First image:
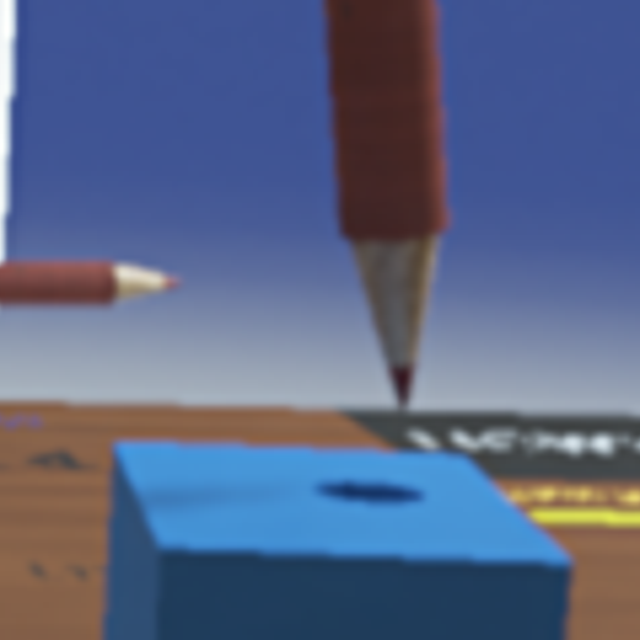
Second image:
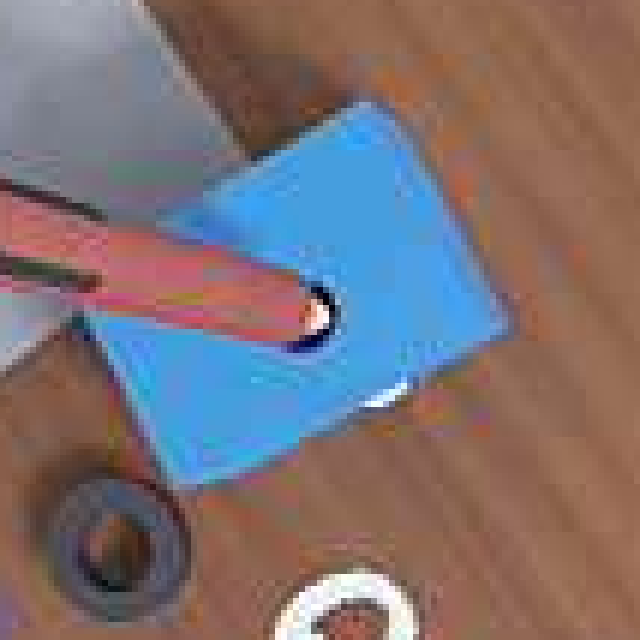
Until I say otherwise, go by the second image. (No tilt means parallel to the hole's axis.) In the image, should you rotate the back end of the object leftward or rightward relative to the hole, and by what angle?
Rightward, 10°
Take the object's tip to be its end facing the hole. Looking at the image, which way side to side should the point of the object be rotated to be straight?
Left
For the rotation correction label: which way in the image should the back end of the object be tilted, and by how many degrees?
Right, 10°
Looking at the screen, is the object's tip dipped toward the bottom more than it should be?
Yes
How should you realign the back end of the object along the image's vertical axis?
Tilt it down
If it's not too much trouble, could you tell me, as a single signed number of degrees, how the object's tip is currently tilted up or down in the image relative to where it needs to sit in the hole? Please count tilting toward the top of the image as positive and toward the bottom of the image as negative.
-4°
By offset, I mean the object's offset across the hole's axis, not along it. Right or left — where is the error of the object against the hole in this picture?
Right
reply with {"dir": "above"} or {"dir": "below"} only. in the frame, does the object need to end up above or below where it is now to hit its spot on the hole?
{"dir": "above"}
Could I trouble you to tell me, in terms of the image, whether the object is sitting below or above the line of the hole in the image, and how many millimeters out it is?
Below, 0.8 mm
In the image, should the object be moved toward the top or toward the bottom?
Top
